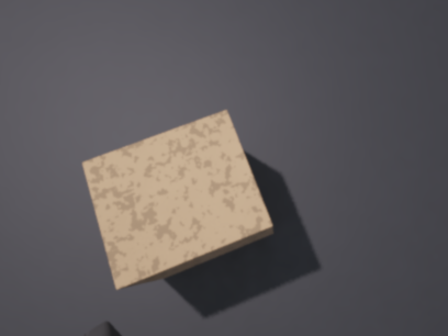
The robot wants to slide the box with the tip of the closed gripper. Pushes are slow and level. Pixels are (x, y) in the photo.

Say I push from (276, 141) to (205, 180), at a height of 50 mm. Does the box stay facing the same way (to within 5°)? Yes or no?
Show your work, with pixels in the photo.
In the photo, it goes mostly left.
The center of mass is at (191, 203). Projected to the push's height, it's at (179, 195).
The push's line passes through the center of mass.
Pushing left, through the center of mass, slides it with almost no turn.
Answer: Yes
